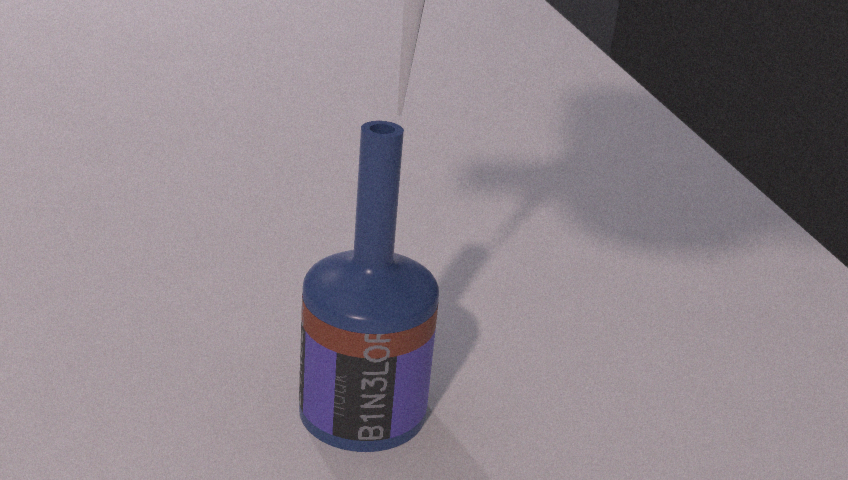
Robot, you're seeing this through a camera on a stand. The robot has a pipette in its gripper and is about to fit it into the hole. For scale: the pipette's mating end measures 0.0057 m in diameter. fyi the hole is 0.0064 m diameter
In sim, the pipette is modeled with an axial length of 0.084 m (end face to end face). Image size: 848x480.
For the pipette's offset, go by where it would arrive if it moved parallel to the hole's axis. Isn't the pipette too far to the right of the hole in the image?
Yes

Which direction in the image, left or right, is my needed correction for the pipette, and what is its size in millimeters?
Left, 3.9 mm

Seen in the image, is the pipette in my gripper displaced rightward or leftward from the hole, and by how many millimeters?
Rightward, 3.9 mm

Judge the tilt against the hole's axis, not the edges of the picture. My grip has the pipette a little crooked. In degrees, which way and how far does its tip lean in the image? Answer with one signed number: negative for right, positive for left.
2.7°

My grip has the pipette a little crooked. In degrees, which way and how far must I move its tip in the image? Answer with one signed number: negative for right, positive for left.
-2.7°

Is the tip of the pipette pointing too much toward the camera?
No

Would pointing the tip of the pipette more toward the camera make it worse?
No

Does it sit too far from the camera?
No.

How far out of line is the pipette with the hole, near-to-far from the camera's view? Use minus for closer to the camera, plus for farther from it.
-1.7 mm
